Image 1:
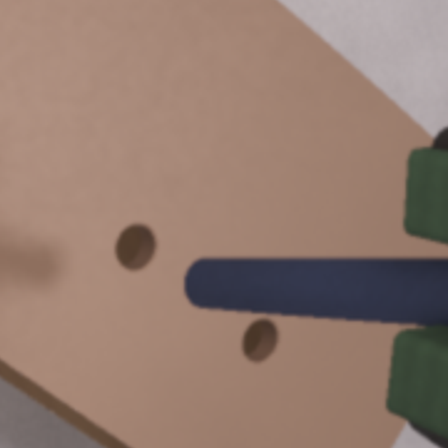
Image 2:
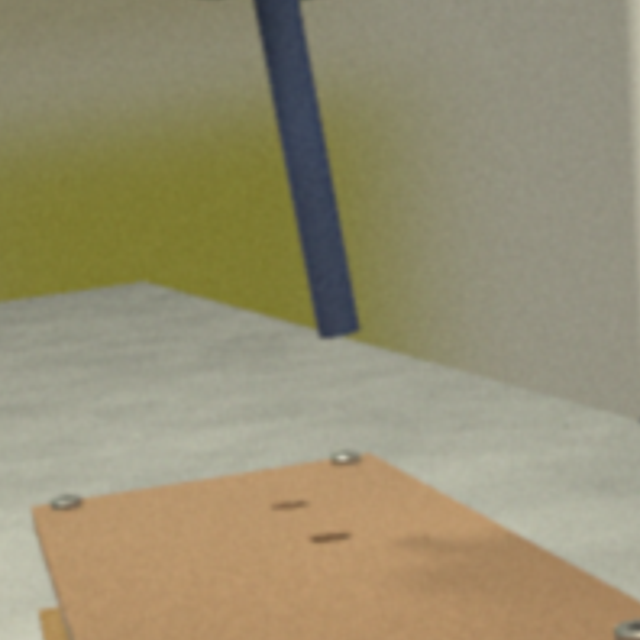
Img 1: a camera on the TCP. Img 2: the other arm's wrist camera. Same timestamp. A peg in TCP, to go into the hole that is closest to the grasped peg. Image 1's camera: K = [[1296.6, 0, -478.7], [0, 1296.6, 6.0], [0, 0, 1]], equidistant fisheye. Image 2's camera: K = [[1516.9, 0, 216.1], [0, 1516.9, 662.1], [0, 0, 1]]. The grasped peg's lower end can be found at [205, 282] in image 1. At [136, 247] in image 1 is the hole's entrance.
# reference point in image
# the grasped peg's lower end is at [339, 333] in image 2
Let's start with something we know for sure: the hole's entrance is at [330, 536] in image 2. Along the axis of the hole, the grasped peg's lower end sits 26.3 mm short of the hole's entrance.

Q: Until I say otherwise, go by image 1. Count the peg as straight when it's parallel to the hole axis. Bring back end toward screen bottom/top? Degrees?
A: Toward screen bottom, 7°
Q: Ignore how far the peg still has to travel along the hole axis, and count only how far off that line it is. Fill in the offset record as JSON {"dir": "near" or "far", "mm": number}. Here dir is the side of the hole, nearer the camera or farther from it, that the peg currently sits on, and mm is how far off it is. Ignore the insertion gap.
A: {"dir": "near", "mm": 4.8}
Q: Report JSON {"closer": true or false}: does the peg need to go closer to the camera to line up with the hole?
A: {"closer": false}
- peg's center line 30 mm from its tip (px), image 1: [380, 290]
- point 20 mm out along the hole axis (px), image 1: [216, 270]
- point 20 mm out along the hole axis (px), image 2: [314, 384]
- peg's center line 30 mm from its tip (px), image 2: [291, 80]
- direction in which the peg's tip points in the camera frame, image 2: [0.22, 0.90, 0.37]
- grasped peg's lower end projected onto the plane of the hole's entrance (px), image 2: [359, 539]
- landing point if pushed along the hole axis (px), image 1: [100, 250]
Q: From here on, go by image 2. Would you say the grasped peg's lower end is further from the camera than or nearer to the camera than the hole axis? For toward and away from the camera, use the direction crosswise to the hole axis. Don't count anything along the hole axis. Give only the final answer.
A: nearer
